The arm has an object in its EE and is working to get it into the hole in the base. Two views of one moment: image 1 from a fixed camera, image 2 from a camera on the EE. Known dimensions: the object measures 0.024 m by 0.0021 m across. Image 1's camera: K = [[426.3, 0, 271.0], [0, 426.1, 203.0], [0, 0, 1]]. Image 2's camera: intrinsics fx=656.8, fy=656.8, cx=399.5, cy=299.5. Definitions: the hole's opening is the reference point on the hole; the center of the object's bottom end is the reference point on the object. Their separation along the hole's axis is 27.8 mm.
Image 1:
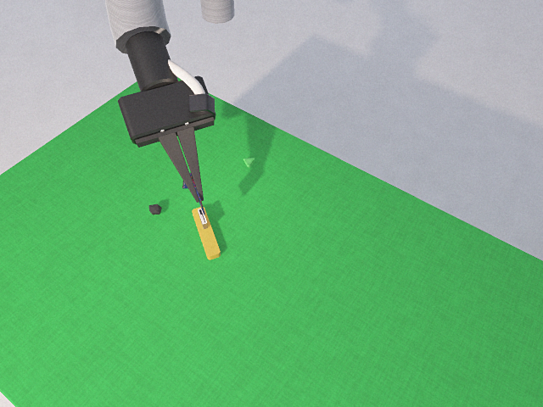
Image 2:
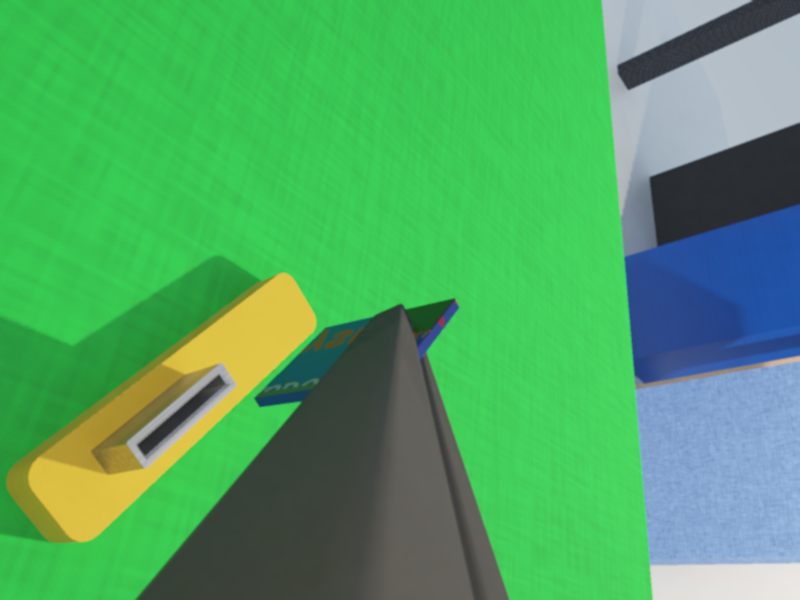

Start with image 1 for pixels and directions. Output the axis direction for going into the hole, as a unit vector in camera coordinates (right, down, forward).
[-0.03, 0.60, 0.80]
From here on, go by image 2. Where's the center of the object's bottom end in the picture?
[293, 364]
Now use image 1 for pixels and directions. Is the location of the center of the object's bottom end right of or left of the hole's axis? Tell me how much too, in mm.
right, 1.6 mm
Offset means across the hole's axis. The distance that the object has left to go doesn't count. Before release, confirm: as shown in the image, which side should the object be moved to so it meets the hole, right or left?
Left
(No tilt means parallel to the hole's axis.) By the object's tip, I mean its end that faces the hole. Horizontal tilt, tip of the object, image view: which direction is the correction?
Left
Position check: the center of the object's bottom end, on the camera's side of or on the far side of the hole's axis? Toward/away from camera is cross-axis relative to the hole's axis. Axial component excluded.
camera's side
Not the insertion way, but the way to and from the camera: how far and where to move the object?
7.0 mm farther from the camera
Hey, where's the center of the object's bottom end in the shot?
[202, 208]
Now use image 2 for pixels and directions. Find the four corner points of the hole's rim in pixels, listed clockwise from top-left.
[138, 444], [220, 373], [227, 383], [146, 455]
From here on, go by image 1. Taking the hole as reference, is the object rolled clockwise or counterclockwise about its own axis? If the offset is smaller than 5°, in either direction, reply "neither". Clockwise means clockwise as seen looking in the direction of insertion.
neither
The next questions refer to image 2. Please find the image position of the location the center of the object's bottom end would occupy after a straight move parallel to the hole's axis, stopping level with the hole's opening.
[207, 389]
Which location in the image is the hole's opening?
[186, 411]
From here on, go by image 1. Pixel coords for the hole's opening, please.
[202, 216]
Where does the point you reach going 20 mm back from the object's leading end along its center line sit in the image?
[199, 199]
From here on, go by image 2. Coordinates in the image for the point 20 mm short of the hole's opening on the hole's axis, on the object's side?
[247, 395]
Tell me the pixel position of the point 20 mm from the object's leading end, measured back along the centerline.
[373, 349]
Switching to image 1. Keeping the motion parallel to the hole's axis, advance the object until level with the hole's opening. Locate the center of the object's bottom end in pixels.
[204, 219]
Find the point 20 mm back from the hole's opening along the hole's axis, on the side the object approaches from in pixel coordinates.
[200, 207]
